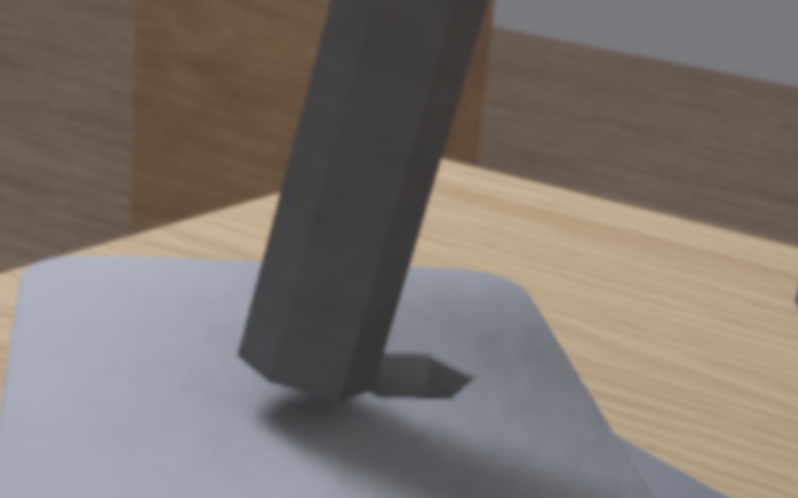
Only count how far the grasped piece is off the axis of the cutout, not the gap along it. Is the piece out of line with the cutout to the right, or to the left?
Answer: left
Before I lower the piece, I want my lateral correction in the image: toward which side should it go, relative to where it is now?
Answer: The right.
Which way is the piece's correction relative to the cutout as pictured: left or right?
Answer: Right
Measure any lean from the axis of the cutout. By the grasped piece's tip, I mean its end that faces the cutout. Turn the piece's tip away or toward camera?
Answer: away
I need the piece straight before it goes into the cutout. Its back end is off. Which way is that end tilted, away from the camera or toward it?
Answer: Away from the camera.
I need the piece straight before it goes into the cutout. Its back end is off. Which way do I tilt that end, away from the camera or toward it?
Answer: Toward the camera.
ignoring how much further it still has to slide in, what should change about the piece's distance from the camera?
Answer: make it farther
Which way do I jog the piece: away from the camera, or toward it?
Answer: away
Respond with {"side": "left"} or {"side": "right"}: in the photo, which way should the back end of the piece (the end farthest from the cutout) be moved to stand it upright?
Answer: {"side": "left"}
